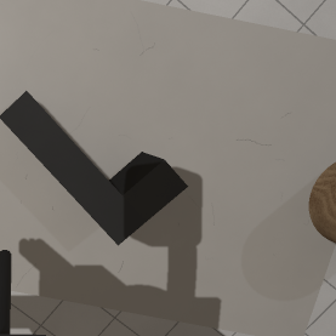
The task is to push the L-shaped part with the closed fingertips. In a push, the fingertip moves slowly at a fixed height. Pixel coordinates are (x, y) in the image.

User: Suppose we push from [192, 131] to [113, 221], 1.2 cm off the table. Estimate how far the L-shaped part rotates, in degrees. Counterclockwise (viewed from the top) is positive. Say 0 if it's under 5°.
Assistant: -38
